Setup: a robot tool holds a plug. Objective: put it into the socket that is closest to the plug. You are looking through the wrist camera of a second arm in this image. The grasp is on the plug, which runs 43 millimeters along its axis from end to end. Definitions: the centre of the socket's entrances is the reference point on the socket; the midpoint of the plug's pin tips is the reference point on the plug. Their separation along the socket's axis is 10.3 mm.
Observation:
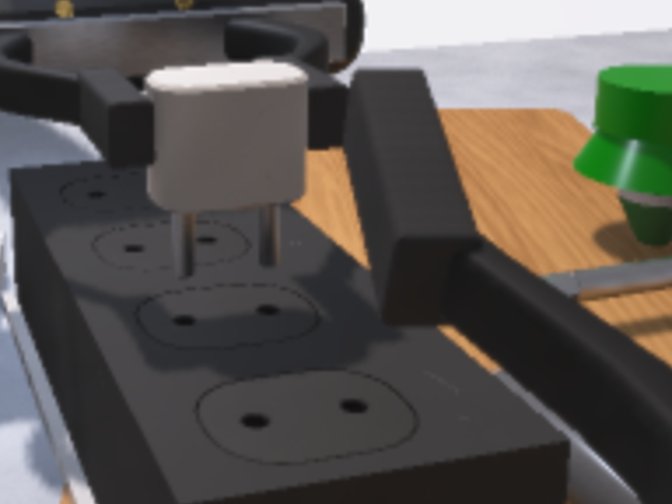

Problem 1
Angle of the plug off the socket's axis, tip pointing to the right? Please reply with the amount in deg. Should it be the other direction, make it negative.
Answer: 0
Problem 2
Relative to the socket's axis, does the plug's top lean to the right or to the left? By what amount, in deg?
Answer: 0°
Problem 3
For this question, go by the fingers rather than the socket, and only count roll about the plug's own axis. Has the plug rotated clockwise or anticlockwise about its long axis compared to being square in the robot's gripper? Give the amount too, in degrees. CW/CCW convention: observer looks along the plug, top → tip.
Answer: 0°
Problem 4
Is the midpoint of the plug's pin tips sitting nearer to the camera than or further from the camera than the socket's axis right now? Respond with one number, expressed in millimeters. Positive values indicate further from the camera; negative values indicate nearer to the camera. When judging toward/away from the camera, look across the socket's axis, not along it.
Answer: 0.0
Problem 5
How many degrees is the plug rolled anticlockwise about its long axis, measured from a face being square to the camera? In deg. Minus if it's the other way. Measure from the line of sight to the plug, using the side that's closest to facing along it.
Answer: 18
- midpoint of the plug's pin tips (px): (227, 269)
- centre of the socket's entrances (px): (227, 314)
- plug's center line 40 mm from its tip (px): (226, 86)
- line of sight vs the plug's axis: 68°
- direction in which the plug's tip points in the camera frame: [0.02, 0.97, 0.26]
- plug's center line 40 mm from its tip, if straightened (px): (226, 86)
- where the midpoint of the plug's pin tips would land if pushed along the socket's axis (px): (227, 314)
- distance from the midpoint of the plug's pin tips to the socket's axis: 0.0 mm
